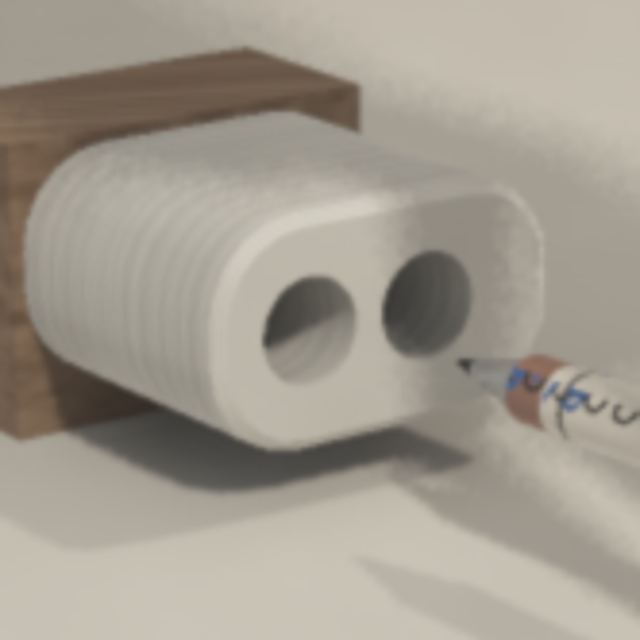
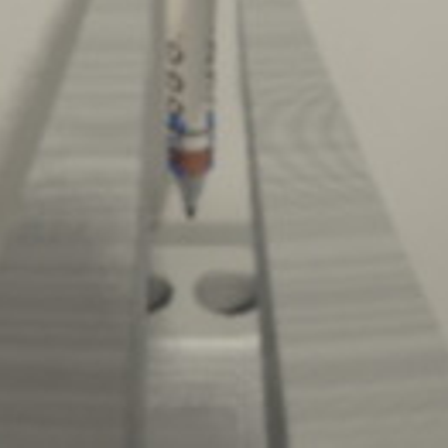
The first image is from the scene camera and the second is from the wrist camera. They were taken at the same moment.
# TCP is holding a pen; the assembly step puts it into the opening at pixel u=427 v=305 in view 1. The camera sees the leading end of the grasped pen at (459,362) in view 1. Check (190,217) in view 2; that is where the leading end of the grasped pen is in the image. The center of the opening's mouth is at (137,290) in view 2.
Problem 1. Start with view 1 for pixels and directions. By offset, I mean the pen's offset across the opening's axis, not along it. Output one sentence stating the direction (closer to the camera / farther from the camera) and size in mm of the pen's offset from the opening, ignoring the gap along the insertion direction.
The pen is 7.5 mm closer to the camera.
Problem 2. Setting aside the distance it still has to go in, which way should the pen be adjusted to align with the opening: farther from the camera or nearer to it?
Farther
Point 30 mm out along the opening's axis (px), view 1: (601,373)
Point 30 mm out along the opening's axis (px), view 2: (135,159)
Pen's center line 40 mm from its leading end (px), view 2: (190,18)
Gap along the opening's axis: 17.2 mm
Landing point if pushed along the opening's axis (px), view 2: (189,289)
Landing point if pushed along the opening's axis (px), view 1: (362,323)
